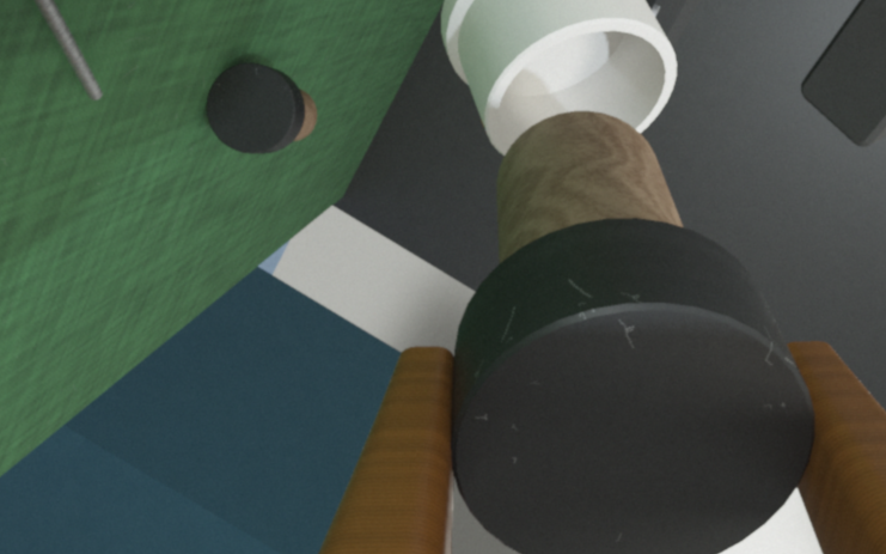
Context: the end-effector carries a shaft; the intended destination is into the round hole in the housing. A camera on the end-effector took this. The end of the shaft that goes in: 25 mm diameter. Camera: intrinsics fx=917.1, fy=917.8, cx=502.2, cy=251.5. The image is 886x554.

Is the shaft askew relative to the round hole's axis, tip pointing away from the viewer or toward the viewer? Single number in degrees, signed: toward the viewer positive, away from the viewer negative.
-28

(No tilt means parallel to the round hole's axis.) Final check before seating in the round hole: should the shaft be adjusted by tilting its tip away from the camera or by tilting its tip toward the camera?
It should be adjusted by tilting its tip 28° toward the camera.

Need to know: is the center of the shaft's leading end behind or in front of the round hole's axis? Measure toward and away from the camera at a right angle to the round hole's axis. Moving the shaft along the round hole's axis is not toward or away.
behind

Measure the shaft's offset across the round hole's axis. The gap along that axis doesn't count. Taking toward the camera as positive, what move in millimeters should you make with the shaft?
3.8 mm

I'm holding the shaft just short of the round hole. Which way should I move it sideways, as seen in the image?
Right.

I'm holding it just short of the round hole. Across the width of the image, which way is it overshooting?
To the left.
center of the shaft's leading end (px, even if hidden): (577, 181)
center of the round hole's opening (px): (582, 100)
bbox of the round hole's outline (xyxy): [497, 30, 665, 161]
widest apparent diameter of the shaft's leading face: 136 px
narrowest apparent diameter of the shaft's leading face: 120 px
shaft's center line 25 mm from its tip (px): (594, 266)
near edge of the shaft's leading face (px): (553, 123)
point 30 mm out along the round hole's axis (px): (652, 251)
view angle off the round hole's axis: 50°
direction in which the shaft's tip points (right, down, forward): [-0.02, -0.51, 0.86]
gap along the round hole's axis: 1.10 cm
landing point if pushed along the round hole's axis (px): (555, 130)
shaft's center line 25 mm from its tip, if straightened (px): (634, 315)
